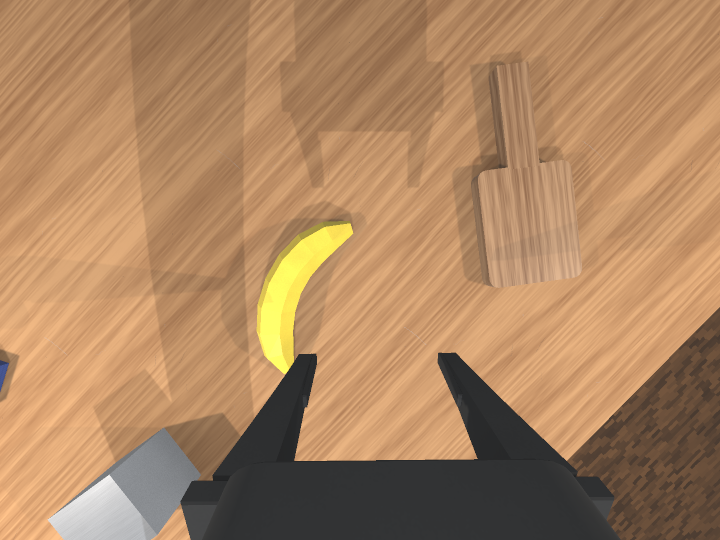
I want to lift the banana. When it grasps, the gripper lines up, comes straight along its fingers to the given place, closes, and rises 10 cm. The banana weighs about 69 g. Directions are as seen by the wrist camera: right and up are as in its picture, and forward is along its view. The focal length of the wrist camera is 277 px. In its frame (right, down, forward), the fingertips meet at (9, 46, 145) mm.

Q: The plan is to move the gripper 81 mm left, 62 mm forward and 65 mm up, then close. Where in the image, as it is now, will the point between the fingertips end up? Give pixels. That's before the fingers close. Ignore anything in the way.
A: (263, 244)

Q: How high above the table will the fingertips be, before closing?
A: 34 mm

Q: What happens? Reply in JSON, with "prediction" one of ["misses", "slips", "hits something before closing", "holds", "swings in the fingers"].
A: {"prediction": "misses"}
